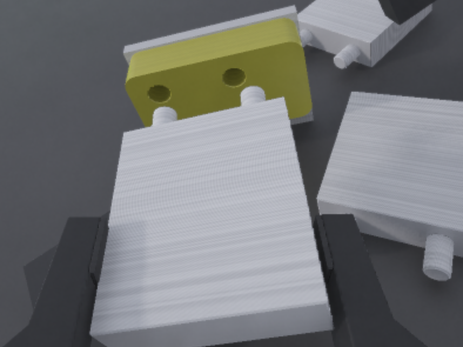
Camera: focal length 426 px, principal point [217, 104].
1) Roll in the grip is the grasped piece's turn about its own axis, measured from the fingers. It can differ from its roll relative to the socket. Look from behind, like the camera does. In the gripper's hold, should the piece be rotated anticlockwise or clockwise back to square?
It should be rotated clockwise by 16.1 degrees.
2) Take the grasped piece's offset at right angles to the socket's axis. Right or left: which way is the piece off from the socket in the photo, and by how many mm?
Right, 4.7 mm
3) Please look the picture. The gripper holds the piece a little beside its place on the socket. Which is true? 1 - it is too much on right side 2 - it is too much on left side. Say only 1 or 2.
1
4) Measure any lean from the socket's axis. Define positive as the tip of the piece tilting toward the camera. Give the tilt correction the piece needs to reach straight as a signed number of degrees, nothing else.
-2.2
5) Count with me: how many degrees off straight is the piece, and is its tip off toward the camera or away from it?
2.2 degrees, toward the camera.
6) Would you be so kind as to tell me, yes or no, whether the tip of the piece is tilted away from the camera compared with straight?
No
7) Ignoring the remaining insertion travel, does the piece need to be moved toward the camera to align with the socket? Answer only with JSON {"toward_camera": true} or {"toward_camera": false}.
{"toward_camera": false}
